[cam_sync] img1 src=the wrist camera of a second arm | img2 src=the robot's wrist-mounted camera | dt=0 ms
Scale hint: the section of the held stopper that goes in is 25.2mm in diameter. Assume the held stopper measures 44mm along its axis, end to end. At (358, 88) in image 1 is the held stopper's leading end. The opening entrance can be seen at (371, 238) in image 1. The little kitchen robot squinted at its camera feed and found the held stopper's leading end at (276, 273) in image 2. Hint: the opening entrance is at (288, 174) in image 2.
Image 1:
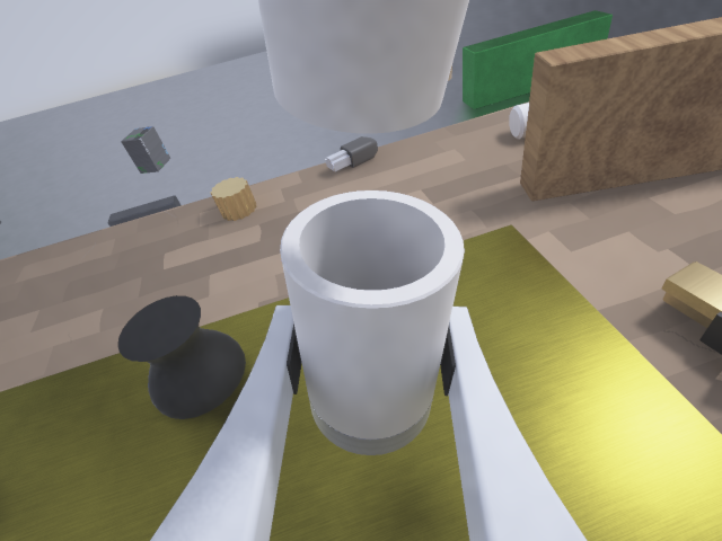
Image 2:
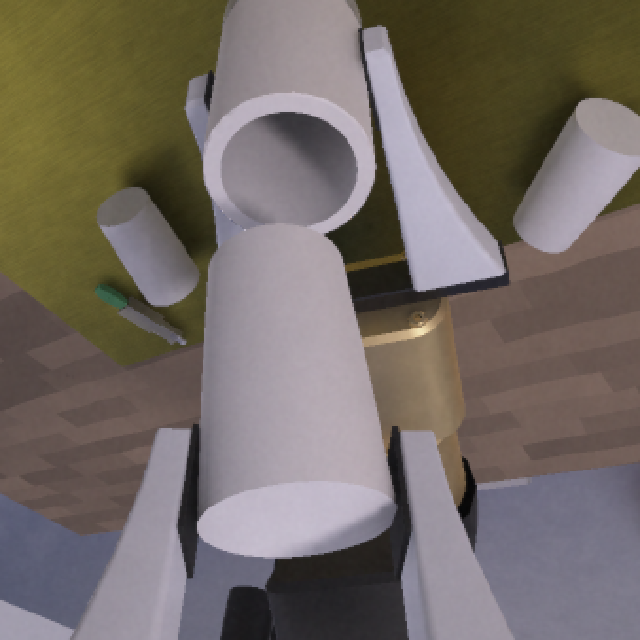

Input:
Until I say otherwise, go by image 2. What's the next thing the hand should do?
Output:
Tilt the held stopper's tail end 5.3° to the left and 4.2° toward the viewer, pivoting on its tip. Shift the held stopper 2 mm to the right and 1 mm toward the viewer. Then push it straight in.

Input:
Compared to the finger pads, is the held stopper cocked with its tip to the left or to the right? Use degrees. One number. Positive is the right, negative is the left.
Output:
-5.1
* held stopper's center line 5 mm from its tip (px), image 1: (360, 49)
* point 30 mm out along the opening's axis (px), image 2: (286, 287)
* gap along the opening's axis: 26 mm
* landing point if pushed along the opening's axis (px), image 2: (279, 178)
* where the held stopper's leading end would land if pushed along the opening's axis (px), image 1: (361, 239)
